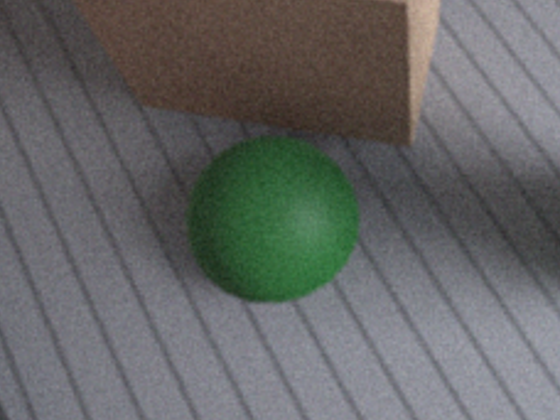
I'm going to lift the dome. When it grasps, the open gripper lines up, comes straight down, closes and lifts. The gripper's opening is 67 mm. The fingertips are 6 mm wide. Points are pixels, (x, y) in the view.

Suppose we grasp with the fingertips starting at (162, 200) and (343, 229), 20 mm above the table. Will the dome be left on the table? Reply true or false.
true
